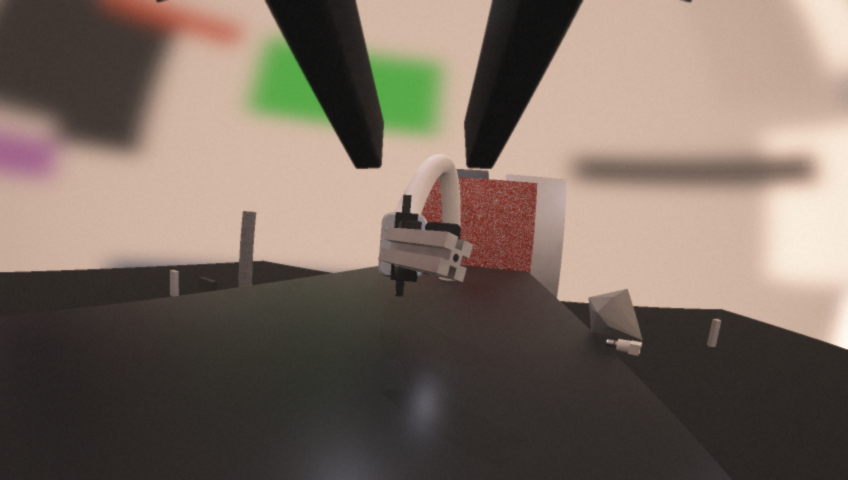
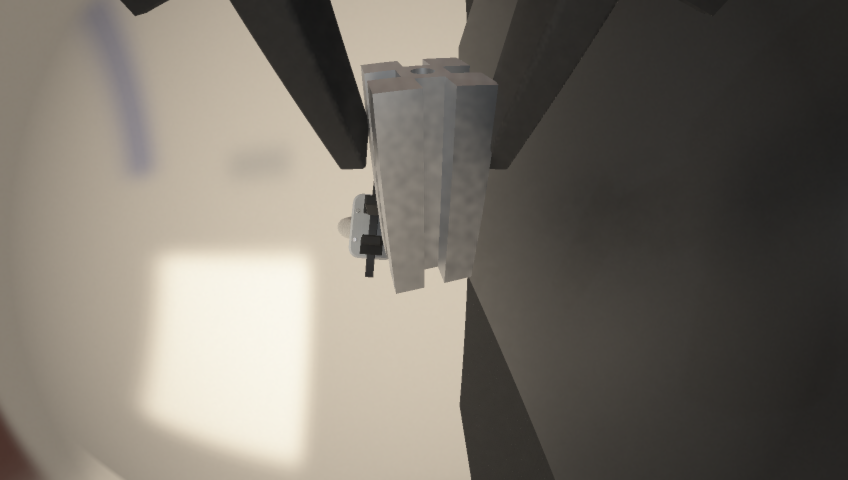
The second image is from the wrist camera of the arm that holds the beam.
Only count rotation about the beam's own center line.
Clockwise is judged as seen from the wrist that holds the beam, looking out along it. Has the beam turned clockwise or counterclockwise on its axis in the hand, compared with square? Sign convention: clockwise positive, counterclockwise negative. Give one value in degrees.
-15
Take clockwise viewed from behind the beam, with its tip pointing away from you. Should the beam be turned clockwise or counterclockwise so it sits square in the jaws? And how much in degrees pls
Clockwise, 15°
